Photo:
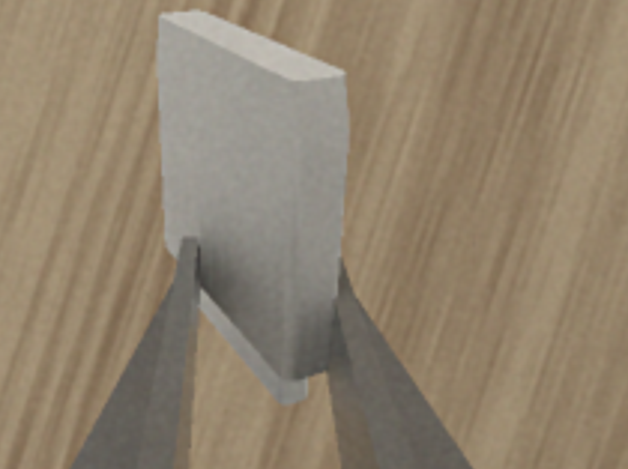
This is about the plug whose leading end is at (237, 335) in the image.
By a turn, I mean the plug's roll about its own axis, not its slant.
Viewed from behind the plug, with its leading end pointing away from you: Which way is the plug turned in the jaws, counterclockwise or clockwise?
counterclockwise
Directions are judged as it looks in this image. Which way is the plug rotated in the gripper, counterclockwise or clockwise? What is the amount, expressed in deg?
counterclockwise, 26 deg
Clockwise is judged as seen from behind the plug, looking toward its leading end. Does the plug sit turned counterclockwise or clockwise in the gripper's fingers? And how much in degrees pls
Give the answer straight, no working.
counterclockwise, 26 deg
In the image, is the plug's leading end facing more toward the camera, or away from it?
away
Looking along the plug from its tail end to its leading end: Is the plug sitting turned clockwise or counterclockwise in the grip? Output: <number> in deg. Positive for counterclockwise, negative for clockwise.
+26
